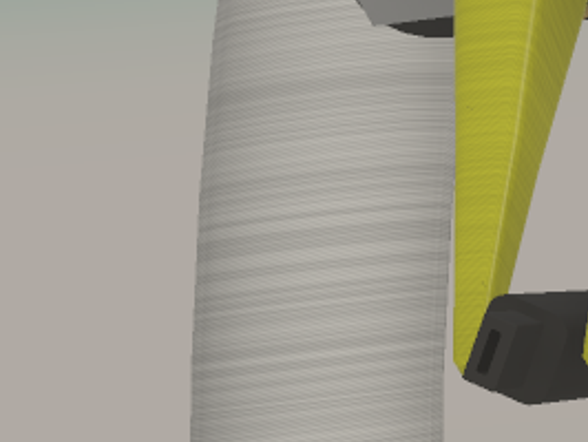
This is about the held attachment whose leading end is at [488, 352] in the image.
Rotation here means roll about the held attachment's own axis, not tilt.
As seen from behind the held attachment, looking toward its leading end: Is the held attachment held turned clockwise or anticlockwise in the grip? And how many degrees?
anticlockwise, 27°
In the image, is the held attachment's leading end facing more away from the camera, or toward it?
toward
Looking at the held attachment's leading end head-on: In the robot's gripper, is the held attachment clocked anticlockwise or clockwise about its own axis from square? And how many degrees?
clockwise, 27°
